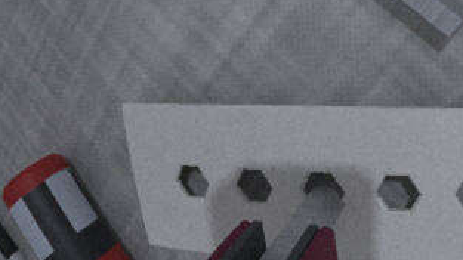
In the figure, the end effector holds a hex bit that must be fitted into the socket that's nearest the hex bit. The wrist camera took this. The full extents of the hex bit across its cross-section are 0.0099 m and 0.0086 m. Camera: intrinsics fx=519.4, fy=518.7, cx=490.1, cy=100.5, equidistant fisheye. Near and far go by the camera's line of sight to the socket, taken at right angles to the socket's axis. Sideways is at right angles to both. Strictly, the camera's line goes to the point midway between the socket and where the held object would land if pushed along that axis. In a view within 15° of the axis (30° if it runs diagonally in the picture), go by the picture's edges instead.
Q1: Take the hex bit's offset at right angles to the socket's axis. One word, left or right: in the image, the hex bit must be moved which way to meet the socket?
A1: left

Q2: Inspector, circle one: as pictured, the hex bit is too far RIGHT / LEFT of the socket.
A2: Right

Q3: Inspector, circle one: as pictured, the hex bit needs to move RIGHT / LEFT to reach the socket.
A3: Left

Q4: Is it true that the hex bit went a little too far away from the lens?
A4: Yes

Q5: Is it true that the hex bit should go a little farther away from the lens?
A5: No
